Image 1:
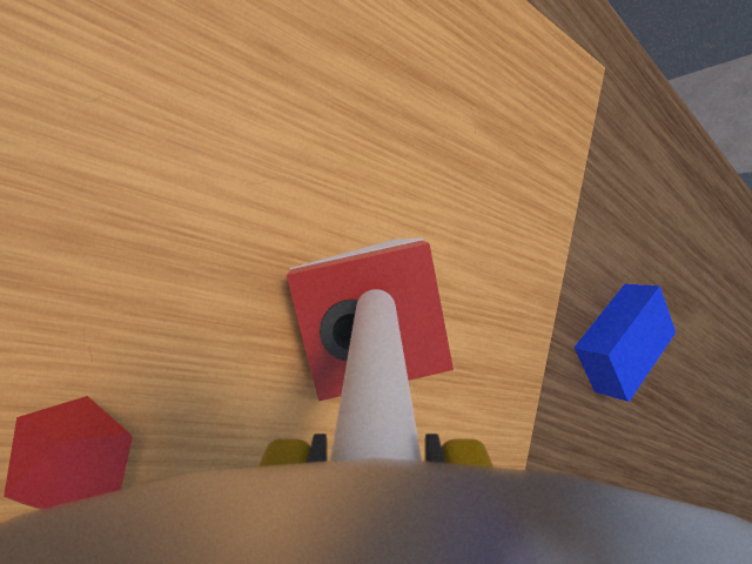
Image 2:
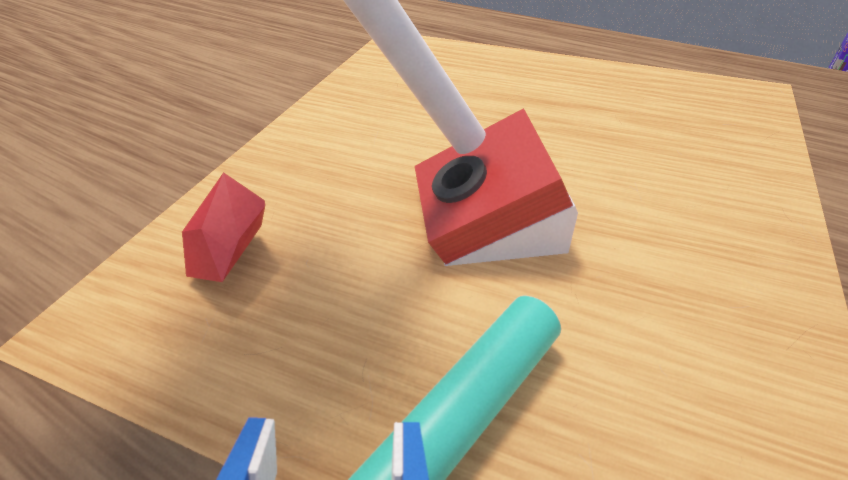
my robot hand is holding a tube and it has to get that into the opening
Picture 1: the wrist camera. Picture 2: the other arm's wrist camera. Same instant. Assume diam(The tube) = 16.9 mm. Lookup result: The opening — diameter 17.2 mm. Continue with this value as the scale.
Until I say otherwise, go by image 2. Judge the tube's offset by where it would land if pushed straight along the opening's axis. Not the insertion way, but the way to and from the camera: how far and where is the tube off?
8 mm too far from the camera
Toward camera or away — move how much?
8 mm toward the camera.
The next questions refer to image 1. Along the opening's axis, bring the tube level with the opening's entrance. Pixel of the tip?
(374, 304)
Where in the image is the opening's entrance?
(351, 331)
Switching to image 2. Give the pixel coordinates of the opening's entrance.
(456, 175)
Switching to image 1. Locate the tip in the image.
(376, 308)
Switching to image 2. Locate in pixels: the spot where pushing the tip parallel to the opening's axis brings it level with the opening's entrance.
(476, 152)
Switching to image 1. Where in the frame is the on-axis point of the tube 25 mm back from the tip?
(376, 325)
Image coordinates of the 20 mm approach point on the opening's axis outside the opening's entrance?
(352, 345)
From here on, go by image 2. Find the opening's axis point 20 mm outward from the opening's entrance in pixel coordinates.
(438, 146)
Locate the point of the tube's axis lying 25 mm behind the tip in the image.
(443, 103)
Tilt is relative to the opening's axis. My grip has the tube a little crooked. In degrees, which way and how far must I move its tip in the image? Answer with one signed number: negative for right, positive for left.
5°
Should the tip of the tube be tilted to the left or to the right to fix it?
The tip should be tilted to the left.
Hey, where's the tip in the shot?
(470, 140)
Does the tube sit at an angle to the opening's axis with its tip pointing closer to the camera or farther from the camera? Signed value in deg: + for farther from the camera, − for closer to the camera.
0
